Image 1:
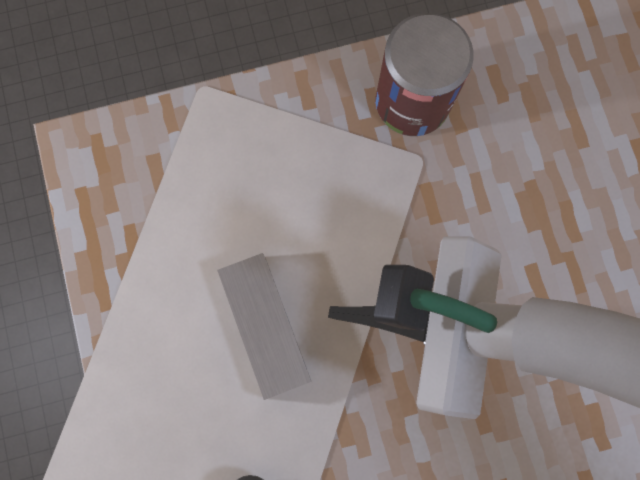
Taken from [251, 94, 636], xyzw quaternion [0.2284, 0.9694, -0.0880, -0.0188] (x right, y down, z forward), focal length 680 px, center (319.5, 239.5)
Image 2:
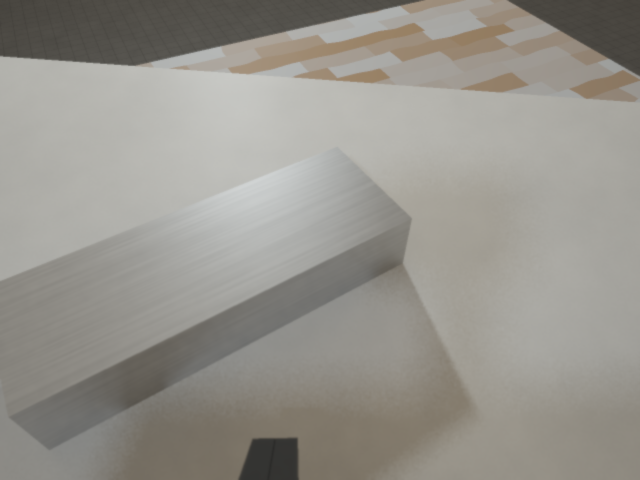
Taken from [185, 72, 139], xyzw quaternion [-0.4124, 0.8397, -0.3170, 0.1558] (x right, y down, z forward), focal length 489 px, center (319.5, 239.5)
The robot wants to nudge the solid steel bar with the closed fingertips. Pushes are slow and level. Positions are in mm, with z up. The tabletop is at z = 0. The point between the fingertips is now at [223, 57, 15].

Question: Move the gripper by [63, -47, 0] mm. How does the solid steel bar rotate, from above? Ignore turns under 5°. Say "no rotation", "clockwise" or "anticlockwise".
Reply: anticlockwise

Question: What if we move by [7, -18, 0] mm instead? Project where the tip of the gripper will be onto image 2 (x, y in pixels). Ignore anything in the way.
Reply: [317, 392]
